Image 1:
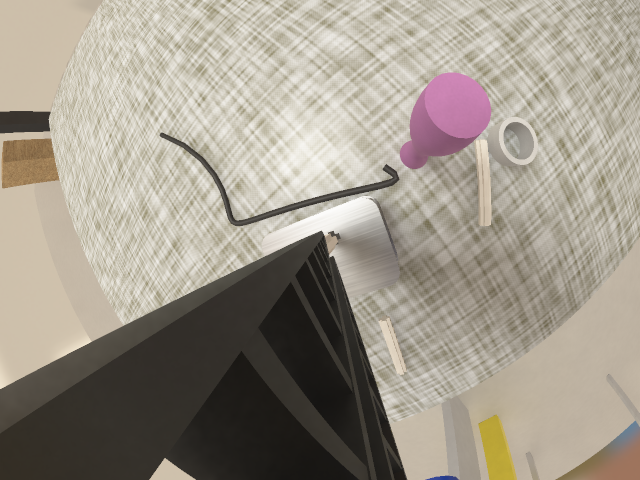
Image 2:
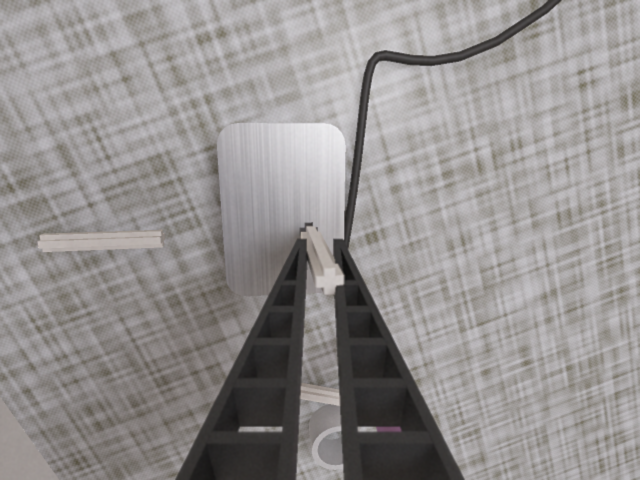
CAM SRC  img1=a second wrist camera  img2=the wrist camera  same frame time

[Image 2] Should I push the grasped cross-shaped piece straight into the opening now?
Yes. It's lined up and straight, so slide it straight in.
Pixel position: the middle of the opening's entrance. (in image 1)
(333, 238)
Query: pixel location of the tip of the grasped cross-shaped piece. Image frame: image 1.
(330, 241)
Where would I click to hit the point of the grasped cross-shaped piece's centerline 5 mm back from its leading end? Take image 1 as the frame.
(328, 243)
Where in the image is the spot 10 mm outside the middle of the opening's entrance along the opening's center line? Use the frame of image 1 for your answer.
(329, 241)
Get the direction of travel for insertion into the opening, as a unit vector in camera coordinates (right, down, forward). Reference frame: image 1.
[0.26, -0.22, 0.94]
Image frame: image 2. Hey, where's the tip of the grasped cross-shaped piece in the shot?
(310, 235)
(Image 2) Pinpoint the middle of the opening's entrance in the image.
(308, 231)
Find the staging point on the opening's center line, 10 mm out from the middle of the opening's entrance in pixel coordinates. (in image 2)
(310, 236)
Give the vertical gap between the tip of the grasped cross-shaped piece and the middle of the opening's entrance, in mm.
8.6 mm
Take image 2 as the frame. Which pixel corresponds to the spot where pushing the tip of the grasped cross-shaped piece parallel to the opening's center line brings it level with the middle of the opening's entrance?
(308, 231)
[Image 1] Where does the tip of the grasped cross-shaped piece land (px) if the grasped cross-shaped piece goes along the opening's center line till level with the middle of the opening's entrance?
(333, 238)
